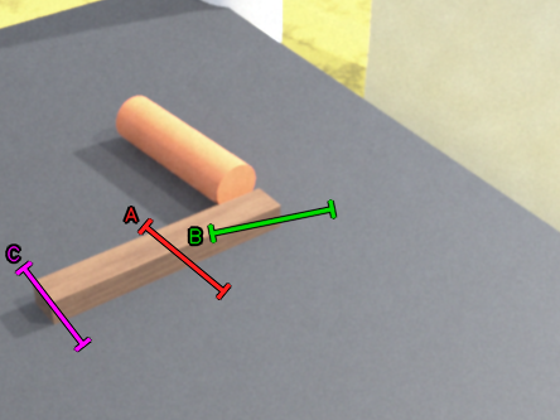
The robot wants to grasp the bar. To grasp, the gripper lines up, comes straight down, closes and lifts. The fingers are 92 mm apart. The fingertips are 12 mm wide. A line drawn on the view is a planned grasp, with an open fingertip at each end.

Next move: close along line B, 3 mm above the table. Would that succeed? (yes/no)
no
